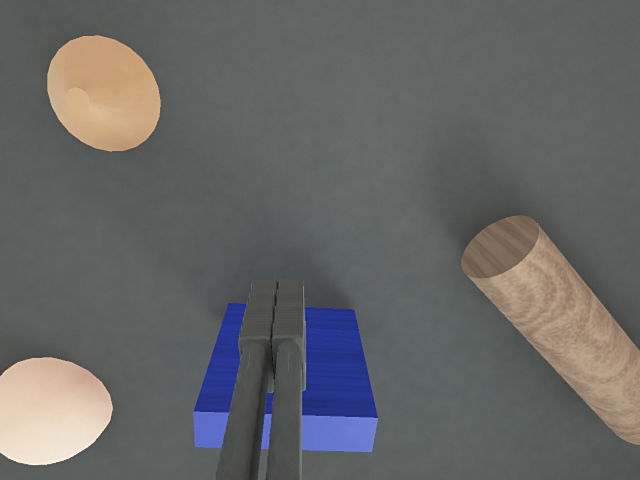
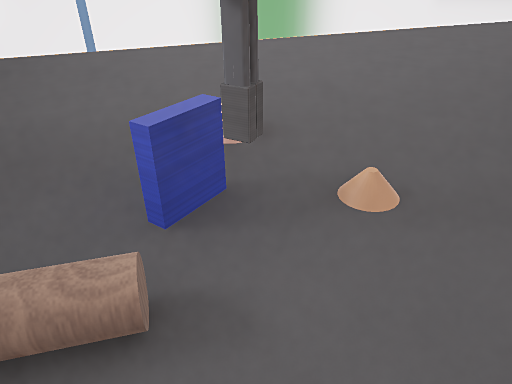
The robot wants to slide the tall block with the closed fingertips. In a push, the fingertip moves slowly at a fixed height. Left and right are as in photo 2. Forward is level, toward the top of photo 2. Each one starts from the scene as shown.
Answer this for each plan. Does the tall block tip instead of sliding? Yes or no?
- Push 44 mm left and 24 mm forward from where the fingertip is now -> Yes
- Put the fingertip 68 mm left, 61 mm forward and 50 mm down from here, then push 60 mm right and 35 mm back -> No
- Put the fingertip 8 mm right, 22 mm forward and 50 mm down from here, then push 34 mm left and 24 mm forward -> No
